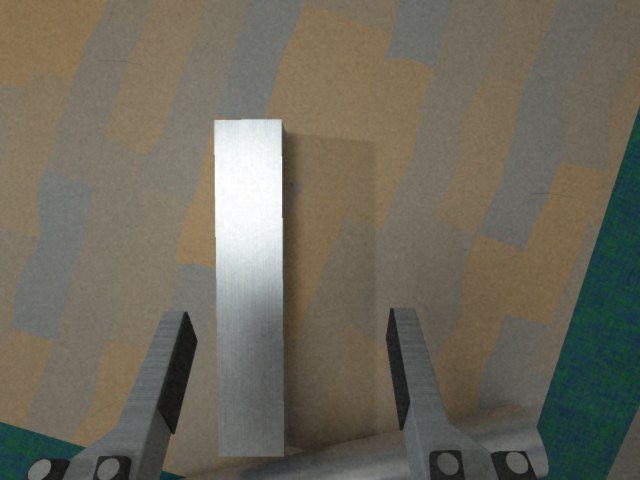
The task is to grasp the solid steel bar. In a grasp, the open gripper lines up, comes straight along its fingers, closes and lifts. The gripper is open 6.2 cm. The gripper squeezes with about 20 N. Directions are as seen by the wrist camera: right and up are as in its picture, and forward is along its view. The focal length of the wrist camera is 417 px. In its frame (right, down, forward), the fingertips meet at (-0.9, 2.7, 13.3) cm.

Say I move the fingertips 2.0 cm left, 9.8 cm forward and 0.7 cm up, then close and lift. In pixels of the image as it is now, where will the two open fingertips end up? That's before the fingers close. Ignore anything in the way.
(211, 276) and (323, 275)

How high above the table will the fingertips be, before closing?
1.2 cm

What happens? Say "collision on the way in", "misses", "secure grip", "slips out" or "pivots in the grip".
secure grip
